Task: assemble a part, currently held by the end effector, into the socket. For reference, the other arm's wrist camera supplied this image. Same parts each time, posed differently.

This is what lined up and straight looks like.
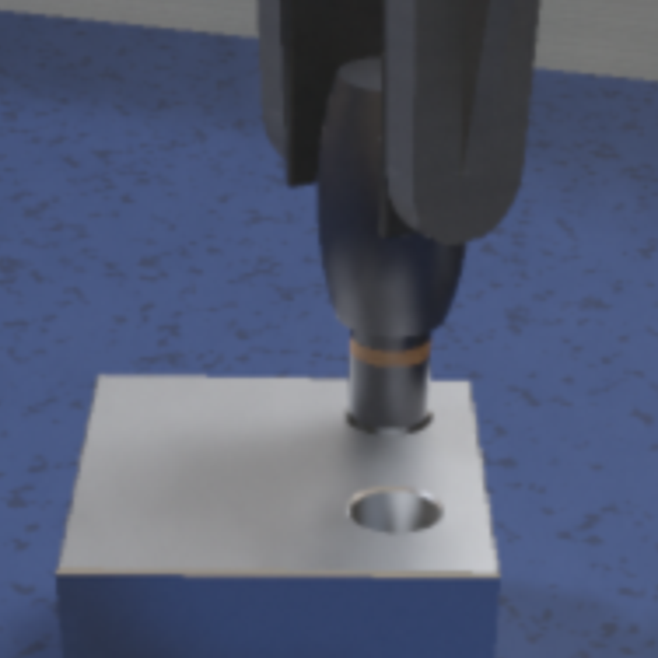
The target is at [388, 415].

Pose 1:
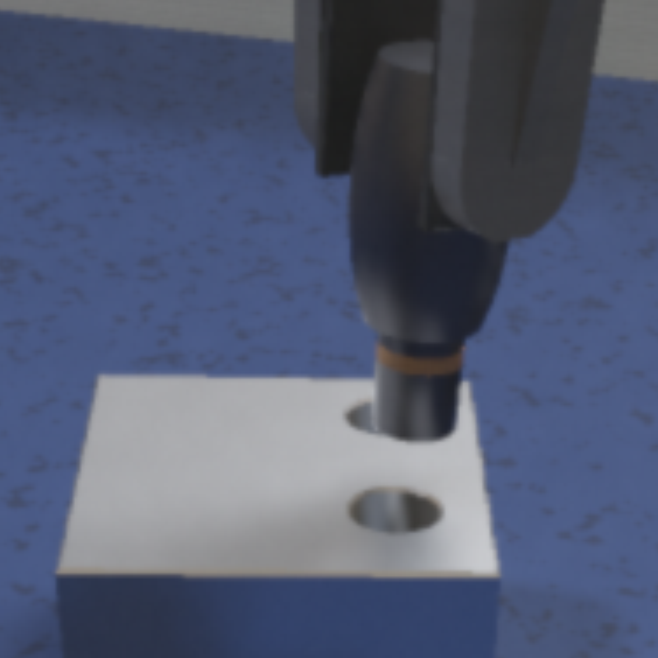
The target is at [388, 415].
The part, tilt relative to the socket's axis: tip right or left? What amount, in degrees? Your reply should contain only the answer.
Left, 2 deg
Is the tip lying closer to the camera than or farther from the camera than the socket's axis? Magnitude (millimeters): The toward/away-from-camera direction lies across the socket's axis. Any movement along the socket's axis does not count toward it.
Closer, 18 mm
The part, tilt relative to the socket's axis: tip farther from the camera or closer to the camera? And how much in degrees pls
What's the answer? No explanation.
Closer, 2 deg
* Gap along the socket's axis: 7 mm

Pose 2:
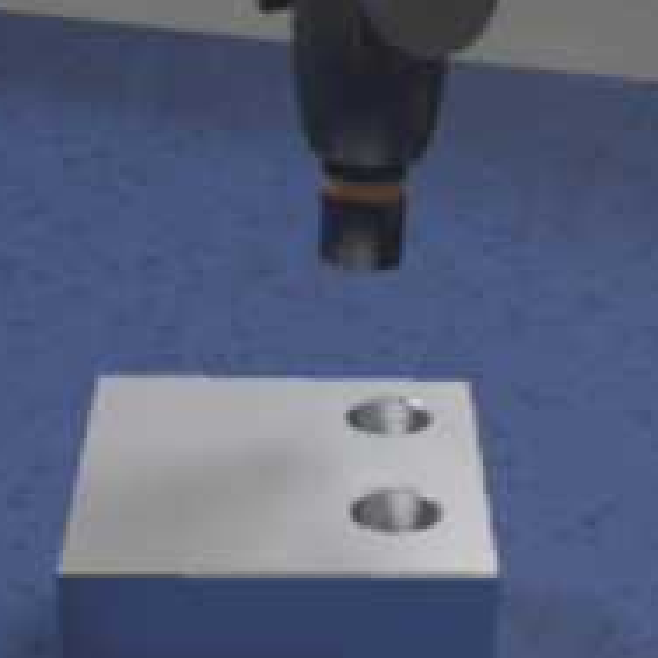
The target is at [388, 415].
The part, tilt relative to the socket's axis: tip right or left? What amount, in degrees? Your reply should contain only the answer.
Left, 2 deg
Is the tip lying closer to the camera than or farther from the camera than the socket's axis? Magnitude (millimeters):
0 mm
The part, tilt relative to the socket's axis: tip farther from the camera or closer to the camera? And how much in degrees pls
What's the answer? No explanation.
Closer, 4 deg
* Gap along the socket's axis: 21 mm

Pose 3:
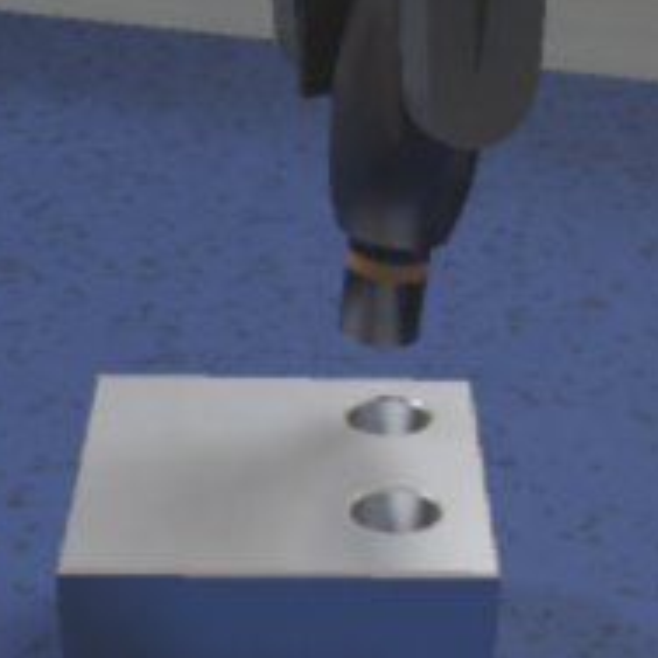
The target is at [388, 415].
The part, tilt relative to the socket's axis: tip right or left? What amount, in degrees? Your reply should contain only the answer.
Left, 7 deg
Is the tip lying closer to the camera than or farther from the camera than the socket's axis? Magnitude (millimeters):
Farther, 1 mm
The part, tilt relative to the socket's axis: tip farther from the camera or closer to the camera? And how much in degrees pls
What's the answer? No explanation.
Closer, 4 deg
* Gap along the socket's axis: 11 mm

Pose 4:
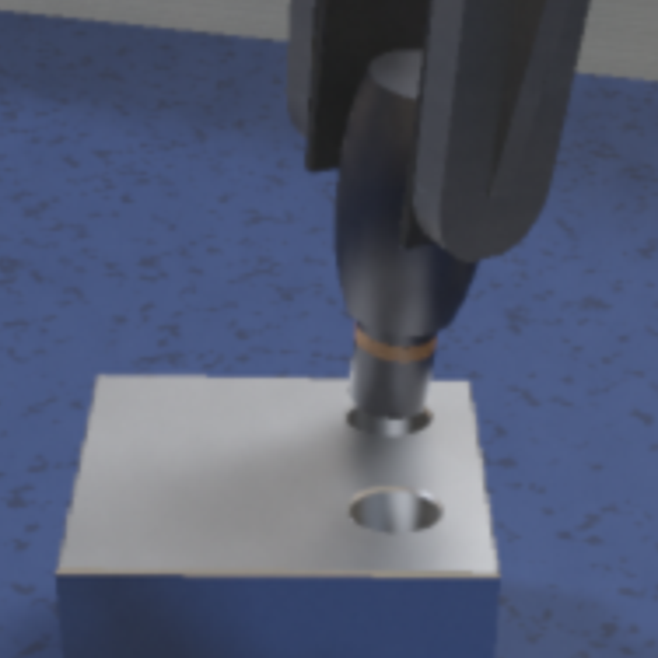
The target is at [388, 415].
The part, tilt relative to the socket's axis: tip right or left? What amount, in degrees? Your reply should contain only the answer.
Left, 5 deg
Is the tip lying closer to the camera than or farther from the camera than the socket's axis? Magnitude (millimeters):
0 mm
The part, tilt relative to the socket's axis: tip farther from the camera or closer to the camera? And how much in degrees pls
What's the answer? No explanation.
Farther, 7 deg
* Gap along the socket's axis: 2 mm

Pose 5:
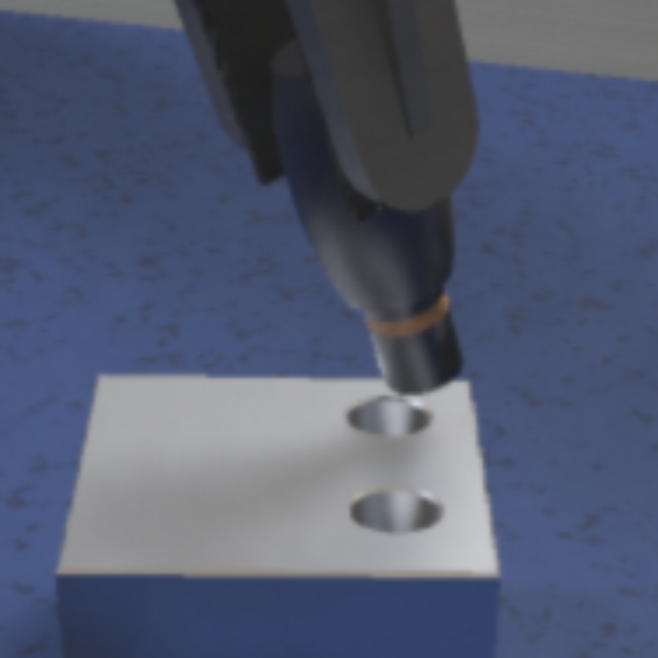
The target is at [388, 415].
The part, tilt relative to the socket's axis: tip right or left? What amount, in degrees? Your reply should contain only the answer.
Right, 17 deg
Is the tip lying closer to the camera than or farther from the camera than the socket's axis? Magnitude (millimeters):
Closer, 2 mm
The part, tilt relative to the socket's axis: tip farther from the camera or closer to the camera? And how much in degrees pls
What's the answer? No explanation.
Farther, 6 deg
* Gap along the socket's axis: 7 mm
